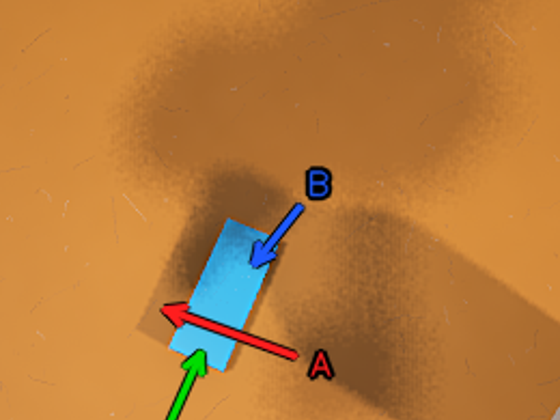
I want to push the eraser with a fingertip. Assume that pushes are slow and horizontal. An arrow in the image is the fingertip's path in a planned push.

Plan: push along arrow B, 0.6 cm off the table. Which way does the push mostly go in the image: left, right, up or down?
down

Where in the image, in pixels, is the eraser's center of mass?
(225, 295)

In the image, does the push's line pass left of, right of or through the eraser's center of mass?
Through it

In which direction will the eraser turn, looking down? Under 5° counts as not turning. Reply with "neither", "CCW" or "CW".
neither
